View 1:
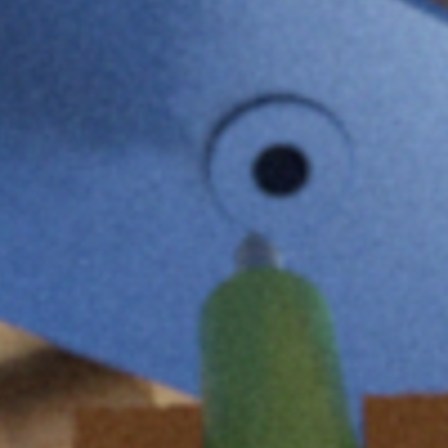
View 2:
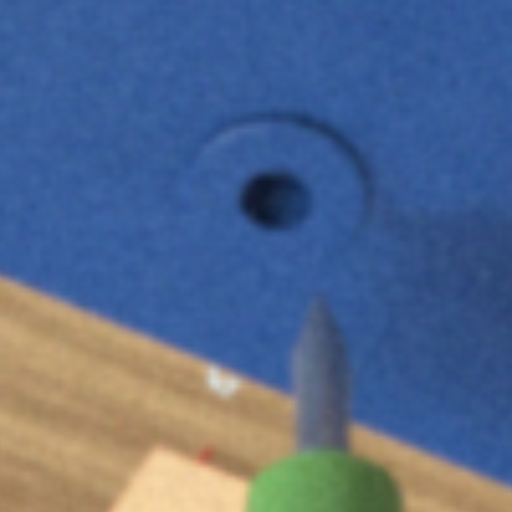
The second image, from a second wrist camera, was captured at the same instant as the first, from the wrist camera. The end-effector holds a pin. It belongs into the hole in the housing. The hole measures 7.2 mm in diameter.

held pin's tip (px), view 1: [253, 231]
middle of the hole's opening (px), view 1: [281, 170]
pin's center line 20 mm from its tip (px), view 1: [263, 309]
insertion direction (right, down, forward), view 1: [-0.12, -0.50, 0.86]
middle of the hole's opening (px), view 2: [276, 201]
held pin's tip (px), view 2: [320, 295]
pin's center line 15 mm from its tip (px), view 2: [322, 420]
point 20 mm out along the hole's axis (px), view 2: [267, 344]
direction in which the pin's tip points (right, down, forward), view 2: [-0.03, -0.80, 0.60]
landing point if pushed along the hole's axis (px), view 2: [324, 196]
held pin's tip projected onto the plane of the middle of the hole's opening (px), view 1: [242, 178]
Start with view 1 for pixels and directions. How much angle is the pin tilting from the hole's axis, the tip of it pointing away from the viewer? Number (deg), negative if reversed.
4
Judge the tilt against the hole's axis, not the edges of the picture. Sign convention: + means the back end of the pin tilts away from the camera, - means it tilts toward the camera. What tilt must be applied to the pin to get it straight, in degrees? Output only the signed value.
+4
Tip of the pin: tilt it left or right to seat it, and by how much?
Left by 2°
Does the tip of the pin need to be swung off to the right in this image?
No.
